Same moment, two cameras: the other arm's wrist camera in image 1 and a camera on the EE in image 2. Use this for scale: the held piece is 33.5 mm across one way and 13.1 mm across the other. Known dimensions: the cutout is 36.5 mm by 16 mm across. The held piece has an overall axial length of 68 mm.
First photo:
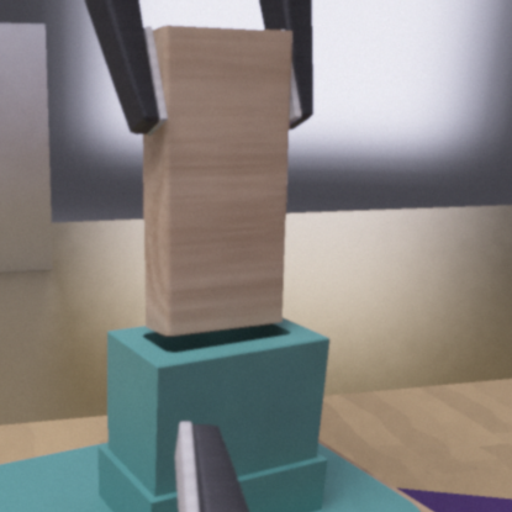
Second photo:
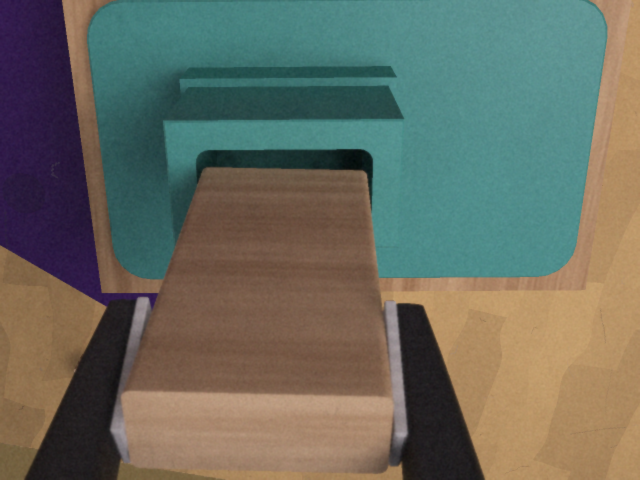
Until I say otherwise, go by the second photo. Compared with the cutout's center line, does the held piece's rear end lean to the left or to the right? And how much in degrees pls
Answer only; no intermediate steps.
0°

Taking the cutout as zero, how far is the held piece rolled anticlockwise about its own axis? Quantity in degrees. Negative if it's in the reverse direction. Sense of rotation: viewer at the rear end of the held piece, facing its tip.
-1

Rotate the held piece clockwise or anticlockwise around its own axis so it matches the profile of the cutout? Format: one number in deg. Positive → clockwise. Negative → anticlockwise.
-1

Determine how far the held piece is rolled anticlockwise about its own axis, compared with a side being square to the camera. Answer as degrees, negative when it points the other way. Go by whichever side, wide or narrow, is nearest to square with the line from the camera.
+6

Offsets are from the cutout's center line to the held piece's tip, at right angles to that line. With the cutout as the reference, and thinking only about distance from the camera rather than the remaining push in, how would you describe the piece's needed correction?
Closer to the camera

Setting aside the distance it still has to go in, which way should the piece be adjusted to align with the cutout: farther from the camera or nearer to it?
Nearer

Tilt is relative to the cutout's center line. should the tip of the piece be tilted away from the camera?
yes

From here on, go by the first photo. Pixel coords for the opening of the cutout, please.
[217, 334]

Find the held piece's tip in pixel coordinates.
[214, 323]

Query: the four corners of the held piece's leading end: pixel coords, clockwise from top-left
[143, 326], [255, 313], [284, 321], [167, 336]

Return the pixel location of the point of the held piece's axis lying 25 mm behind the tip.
[215, 224]

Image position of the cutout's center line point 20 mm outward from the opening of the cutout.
[221, 256]

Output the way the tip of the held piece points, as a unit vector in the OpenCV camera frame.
[0.03, 0.96, 0.27]

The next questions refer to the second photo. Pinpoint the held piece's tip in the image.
[284, 197]

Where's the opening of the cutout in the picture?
[284, 186]

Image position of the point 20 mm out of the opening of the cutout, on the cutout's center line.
[281, 222]

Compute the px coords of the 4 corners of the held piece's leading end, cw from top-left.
[201, 167], [367, 170], [364, 227], [205, 224]

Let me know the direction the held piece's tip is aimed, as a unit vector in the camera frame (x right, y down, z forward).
[0.02, -0.50, 0.87]

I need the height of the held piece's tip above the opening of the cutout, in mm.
2.2

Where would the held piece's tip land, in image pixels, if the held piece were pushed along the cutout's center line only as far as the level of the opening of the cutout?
[284, 194]

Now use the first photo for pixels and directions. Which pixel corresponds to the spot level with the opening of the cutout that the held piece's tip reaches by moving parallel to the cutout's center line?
[213, 332]

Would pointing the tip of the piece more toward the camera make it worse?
Yes
